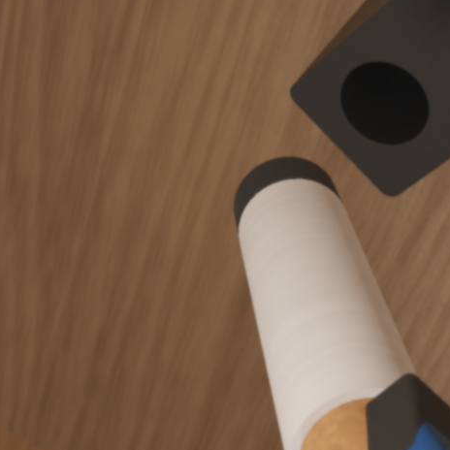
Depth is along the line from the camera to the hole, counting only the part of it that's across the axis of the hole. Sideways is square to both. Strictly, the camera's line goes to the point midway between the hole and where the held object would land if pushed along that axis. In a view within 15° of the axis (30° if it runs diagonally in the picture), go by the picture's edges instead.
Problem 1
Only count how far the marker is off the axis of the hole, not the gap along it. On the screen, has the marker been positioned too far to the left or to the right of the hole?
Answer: It has been positioned too far to the left.
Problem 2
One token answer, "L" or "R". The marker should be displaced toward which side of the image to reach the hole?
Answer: R
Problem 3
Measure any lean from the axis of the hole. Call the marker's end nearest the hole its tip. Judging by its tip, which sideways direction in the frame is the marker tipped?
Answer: Left
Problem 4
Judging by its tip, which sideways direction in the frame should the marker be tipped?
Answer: Right
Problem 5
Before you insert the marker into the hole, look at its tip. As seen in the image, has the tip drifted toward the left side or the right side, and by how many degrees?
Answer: The left side, 21.5 degrees
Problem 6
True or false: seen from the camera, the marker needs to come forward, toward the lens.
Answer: False
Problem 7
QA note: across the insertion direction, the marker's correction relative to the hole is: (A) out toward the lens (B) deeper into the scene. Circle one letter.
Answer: B
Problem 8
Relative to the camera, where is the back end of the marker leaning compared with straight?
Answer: Toward the camera
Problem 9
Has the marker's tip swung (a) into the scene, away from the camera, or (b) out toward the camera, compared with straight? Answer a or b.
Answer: a
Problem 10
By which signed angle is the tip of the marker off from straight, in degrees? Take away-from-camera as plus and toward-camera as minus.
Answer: +24.2°
